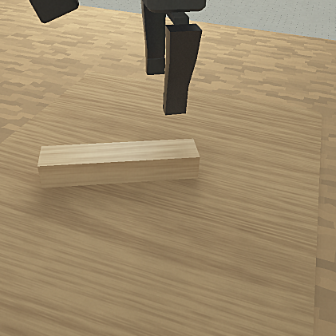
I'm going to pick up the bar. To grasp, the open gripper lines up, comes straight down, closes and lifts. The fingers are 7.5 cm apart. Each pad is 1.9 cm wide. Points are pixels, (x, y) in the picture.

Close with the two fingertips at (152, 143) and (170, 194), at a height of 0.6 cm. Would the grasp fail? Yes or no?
No
